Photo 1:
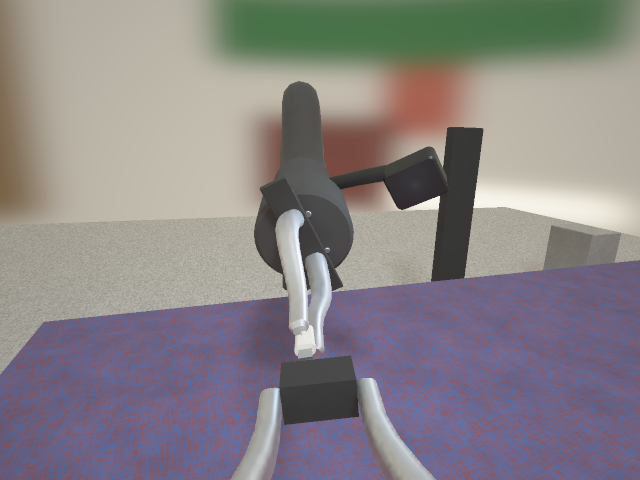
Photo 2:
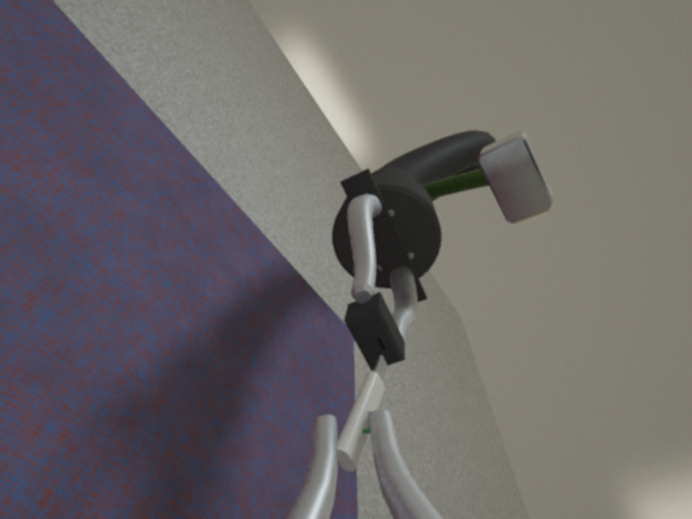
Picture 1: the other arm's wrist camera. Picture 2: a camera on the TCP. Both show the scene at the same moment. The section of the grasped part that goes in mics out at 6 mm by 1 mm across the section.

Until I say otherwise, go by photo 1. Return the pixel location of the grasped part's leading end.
[305, 358]
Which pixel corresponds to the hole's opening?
[312, 370]
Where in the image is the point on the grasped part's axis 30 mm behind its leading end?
[304, 338]
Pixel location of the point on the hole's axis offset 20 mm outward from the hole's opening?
[311, 342]
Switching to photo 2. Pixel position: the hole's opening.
[381, 344]
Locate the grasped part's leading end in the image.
[383, 360]
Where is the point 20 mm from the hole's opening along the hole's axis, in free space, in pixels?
[379, 374]
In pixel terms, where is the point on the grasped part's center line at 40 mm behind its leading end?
[350, 446]
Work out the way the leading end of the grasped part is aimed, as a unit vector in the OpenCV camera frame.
[0.34, -0.47, 0.81]
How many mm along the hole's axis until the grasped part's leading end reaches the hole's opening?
7.9 mm
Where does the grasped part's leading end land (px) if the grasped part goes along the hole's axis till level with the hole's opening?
[384, 349]
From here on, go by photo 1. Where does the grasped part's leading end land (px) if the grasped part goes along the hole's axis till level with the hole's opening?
[305, 370]
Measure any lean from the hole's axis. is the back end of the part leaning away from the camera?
yes
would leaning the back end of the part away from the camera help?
no
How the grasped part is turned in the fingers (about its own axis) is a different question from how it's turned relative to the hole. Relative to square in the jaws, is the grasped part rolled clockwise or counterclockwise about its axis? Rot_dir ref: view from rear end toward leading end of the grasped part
counterclockwise
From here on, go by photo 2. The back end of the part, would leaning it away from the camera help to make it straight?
No
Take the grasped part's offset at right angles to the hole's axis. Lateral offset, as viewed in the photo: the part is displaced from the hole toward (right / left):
Right
